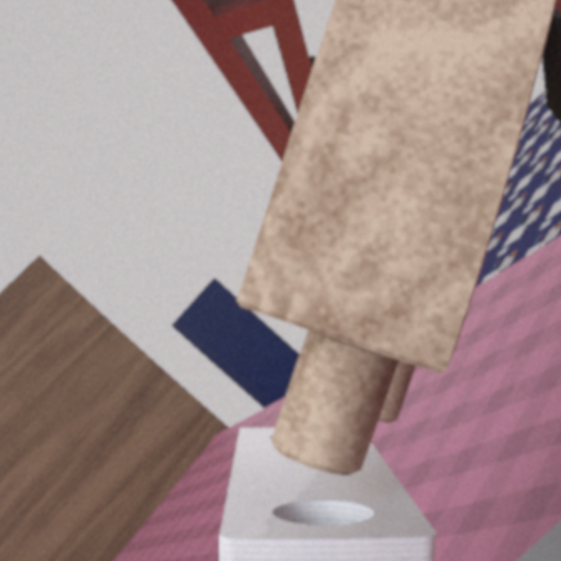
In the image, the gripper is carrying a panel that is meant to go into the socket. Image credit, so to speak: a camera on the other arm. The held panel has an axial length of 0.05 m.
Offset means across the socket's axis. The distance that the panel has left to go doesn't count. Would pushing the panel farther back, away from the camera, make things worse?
Yes
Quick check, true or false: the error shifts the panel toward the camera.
False
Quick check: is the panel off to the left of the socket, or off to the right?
It's off to the right.
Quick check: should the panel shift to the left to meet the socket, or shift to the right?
It should shift to the left.
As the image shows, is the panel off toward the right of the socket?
Yes
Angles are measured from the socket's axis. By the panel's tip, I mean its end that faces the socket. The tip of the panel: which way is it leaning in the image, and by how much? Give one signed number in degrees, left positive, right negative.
18°
